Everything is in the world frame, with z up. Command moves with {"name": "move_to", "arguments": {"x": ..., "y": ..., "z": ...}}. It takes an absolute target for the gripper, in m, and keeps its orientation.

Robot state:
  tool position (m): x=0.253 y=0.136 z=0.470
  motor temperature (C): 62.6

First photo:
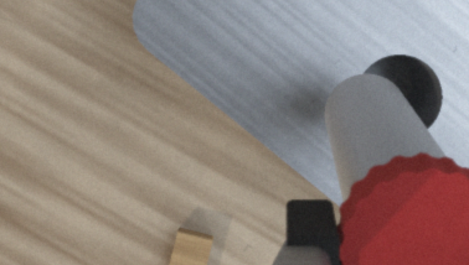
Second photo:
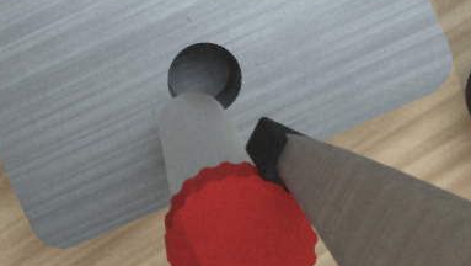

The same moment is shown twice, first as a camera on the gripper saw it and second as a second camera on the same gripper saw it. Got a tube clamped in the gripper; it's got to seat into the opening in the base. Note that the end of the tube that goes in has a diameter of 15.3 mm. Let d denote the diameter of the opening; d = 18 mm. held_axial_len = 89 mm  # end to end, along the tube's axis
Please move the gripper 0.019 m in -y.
{"name": "move_to", "arguments": {"x": 0.253, "y": 0.117, "z": 0.470}}
